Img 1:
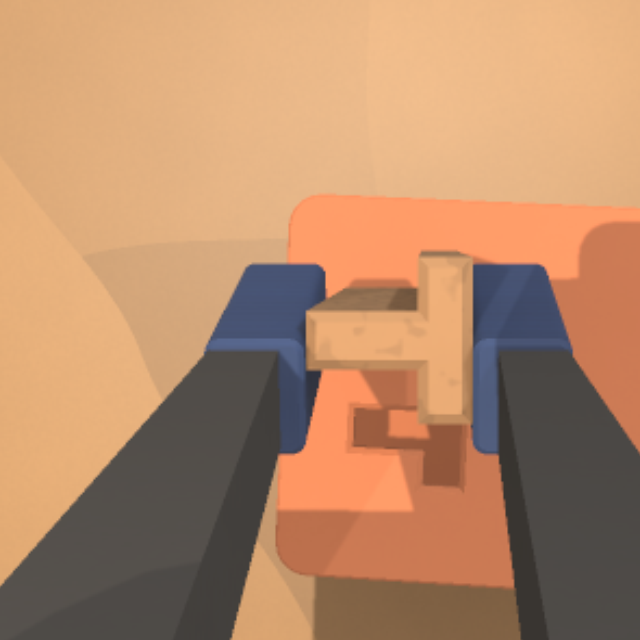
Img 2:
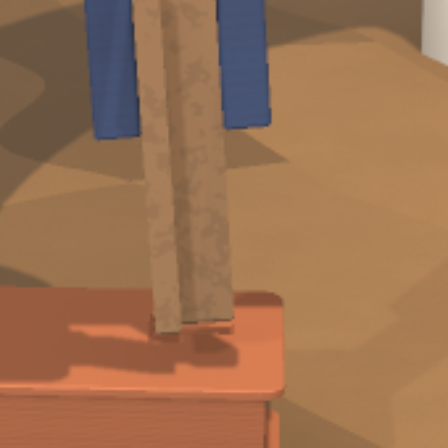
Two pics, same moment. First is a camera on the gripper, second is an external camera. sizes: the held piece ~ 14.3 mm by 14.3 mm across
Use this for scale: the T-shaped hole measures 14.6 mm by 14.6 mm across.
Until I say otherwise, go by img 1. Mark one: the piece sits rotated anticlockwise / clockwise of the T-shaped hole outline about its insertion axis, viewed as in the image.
anticlockwise
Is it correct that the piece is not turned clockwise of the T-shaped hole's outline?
Yes
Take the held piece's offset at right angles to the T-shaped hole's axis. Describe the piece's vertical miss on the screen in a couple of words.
Too far up
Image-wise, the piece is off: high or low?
High
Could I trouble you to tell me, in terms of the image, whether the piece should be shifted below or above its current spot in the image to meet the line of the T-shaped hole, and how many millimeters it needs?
Below, 17 mm
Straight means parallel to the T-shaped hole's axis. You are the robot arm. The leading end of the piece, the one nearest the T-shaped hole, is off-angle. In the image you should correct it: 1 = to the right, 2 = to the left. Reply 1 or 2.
1
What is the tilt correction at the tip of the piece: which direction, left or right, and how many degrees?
Right, 5°
